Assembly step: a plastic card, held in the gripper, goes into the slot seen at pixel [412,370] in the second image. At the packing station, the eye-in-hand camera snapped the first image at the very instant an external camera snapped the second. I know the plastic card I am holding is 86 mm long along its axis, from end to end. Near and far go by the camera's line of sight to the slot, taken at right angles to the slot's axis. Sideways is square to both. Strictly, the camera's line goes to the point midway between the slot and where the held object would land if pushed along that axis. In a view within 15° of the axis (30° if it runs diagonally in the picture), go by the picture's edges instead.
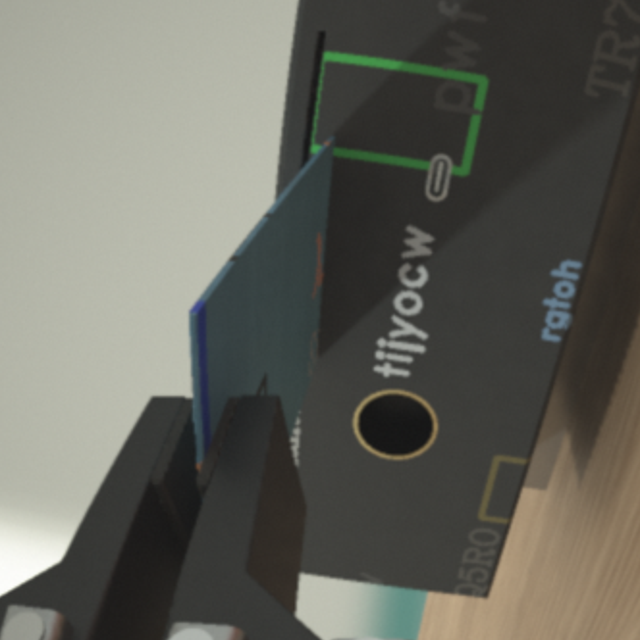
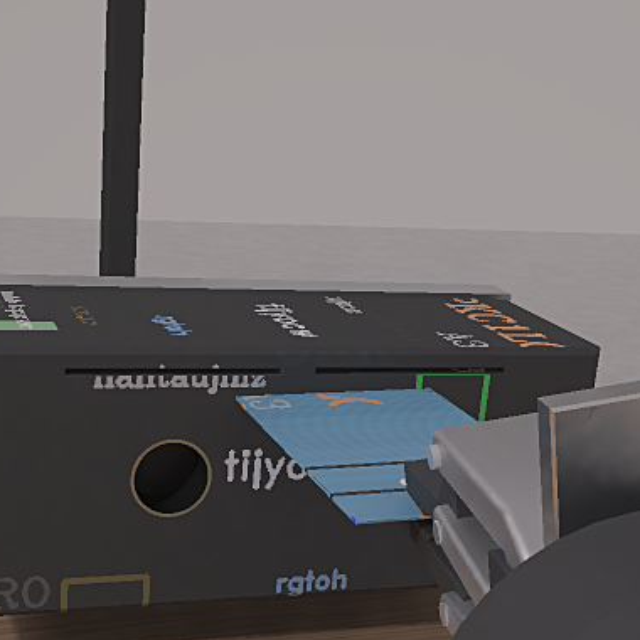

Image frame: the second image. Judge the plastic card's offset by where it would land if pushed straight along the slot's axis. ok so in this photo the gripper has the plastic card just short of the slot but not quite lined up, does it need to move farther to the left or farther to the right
farther to the right
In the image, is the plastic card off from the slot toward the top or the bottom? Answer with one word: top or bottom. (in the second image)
bottom
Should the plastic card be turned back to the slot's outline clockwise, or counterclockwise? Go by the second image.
clockwise
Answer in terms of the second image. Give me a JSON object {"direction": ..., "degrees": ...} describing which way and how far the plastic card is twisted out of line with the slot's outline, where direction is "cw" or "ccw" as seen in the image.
{"direction": "ccw", "degrees": 2}
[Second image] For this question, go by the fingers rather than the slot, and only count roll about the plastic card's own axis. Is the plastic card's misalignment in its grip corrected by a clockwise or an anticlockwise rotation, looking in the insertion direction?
Anticlockwise
